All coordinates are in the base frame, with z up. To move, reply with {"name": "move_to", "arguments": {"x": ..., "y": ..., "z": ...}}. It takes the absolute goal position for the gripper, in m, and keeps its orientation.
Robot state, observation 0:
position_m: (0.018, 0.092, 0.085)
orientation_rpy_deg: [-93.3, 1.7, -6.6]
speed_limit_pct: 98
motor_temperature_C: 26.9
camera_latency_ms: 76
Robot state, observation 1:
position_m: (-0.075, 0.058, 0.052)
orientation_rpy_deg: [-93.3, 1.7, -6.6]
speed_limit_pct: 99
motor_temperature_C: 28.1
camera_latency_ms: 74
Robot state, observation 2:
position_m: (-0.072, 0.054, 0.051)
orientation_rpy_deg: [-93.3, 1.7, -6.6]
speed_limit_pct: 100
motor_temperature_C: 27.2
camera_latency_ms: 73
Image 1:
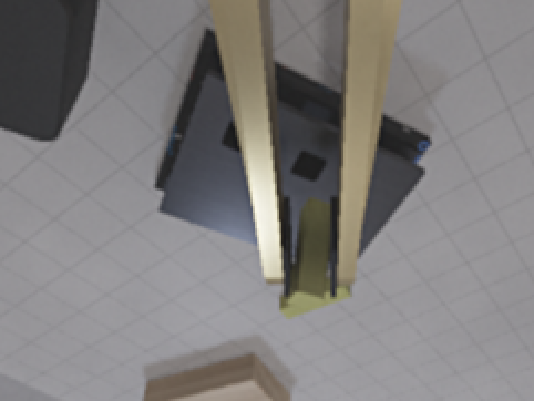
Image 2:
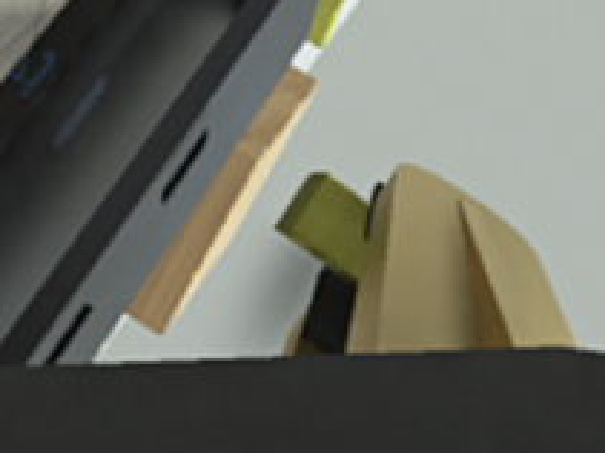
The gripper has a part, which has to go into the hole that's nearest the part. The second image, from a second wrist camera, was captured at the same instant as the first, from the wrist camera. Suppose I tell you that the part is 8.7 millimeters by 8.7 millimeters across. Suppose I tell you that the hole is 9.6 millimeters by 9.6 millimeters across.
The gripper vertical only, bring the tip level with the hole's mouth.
{"name": "move_to", "arguments": {"x": -0.072, "y": 0.054, "z": 0.037}}
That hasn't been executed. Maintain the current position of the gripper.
{"name": "move_to", "arguments": {"x": -0.072, "y": 0.054, "z": 0.051}}
